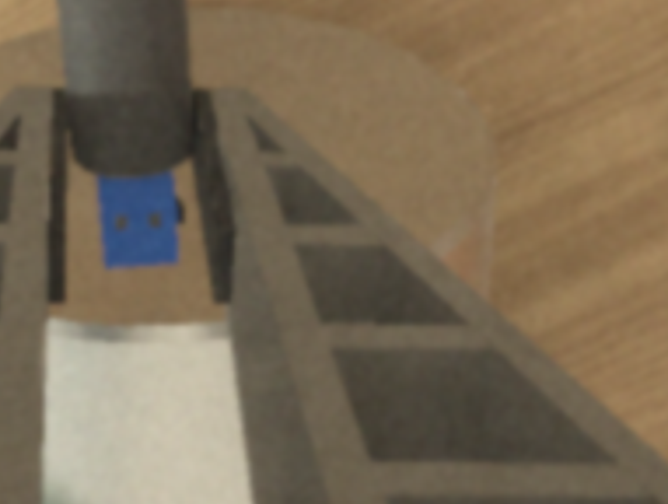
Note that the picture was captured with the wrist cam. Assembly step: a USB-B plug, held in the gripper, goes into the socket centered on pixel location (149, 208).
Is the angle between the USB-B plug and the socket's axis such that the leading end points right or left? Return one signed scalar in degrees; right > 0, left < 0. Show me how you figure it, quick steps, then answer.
Leading end at (140, 250)
20 mm back along its center line: (128, 83)
If it were straight, that would be at (129, 87)
The difference has a component of 0.6 px left
At about 9.74 px/mm, that's 0.6 / 9.74 = 0.1 mm
Its tail end leans asin(0.1 / 20) = 0° that way
So: 0
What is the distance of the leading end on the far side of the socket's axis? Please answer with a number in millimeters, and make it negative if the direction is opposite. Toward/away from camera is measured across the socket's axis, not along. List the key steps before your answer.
Leading end at (140, 250), socket at (149, 208)
Gap along the axis ≈ 6.8 mm
Pushed straight in, it lands at (144, 301)
Its miss has a component of 92.0 px towards the camera
Scale that way ≈ 4.8 px/mm
Offset = 92.0 / 4.8 = 19.2 mm
So: -19.2
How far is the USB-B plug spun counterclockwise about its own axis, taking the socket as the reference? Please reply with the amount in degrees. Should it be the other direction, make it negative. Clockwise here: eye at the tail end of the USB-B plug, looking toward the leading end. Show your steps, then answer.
Across its leading end, its midline runs from (104, 252) to (177, 247)
Matched to the socket, that would run from (104, 252) to (177, 248)
So it's rolled about 2° counterclockwise
So: 2
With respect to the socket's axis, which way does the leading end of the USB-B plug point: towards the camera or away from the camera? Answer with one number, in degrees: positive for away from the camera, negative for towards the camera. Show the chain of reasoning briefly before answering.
If it were straight, the USB-B plug would be seen about 56° from end-on
It's seen about 59° from end-on
Its tail end leans 59 - 56 = 3° away from the camera, so its leading end points towards the camera
So: -3
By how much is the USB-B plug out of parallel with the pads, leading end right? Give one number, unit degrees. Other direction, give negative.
5
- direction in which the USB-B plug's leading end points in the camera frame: [0.08, 0.89, 0.46]
